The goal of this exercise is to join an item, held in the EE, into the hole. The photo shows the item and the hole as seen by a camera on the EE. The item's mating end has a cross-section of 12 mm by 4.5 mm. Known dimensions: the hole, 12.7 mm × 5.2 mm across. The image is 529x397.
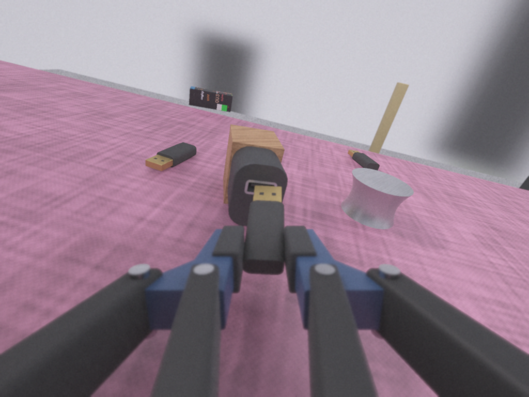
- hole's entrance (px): (260, 188)
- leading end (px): (268, 189)
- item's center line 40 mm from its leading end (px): (263, 264)
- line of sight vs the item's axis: 38.7 degrees
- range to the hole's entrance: 12.1 cm
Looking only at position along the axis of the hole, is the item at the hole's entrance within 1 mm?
no
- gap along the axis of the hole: 5 mm
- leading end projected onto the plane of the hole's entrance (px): (266, 184)
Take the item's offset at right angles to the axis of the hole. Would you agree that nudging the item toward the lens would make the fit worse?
Yes
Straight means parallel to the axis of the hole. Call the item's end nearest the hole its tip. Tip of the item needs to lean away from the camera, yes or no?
Yes
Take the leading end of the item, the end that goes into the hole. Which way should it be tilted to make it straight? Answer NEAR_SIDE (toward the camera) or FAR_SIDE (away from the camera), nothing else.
FAR_SIDE
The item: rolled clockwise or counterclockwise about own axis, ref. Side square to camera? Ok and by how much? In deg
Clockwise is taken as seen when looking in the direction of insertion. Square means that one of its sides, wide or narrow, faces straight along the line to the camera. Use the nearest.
counterclockwise, 1.3 degrees
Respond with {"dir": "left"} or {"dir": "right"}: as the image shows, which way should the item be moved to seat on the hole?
{"dir": "left"}
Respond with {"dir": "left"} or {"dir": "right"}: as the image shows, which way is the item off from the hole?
{"dir": "right"}
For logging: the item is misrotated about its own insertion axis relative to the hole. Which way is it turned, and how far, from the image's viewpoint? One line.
counterclockwise 11.1 degrees
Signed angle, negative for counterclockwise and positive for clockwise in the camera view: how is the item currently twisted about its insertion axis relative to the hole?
-11.1°
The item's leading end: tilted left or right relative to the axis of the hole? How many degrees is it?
right, 13.2 degrees
